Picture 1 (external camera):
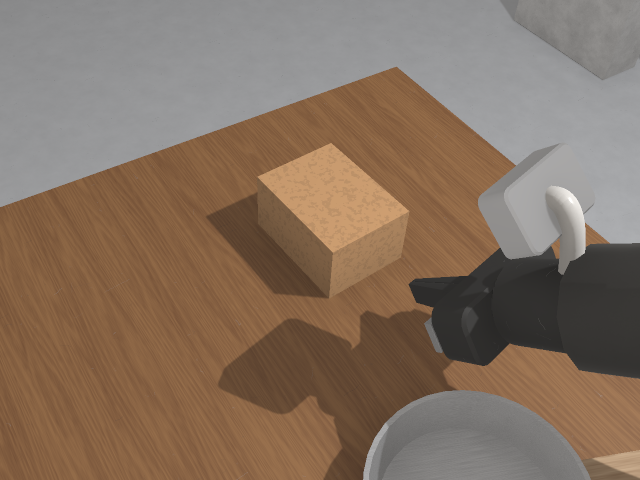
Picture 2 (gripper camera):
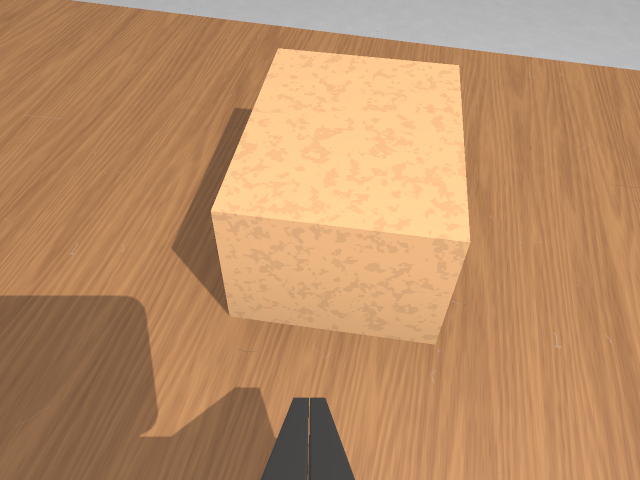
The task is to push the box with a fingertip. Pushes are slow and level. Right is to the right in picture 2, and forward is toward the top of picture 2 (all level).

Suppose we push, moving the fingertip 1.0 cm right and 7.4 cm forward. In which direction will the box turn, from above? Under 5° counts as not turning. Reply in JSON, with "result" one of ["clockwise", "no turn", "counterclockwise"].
{"result": "no turn"}

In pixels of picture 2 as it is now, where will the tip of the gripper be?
[340, 216]

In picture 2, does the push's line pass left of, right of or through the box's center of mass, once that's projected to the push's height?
Through it
